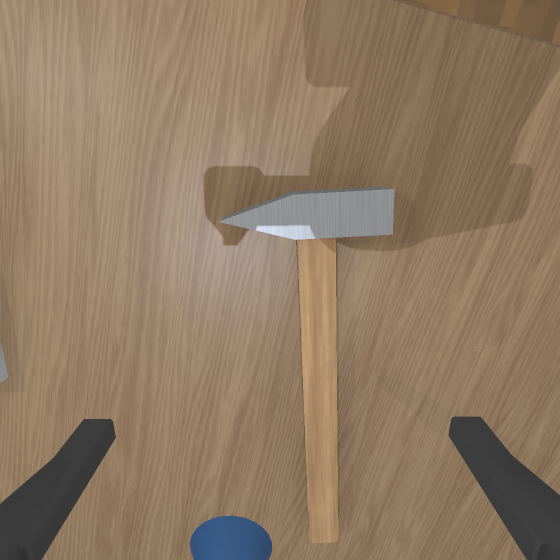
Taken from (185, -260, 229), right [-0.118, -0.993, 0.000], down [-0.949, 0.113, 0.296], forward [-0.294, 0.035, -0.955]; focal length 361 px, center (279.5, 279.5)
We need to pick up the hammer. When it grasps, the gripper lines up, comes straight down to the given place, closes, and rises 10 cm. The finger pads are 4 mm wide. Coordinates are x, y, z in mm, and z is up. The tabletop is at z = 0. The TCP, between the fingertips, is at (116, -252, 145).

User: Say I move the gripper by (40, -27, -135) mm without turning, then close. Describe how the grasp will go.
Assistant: A finger hits the hammer on the way in.

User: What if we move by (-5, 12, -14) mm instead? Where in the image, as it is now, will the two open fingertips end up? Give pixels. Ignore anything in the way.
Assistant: (101, 415) and (392, 413)

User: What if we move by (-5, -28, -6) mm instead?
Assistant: (219, 417) and (533, 415)

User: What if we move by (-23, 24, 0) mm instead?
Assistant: (56, 498) and (366, 497)

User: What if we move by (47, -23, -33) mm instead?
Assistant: (193, 231) and (478, 229)

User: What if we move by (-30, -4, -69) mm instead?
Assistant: (201, 379) and (392, 378)

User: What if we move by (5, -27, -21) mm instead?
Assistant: (220, 363) and (503, 362)
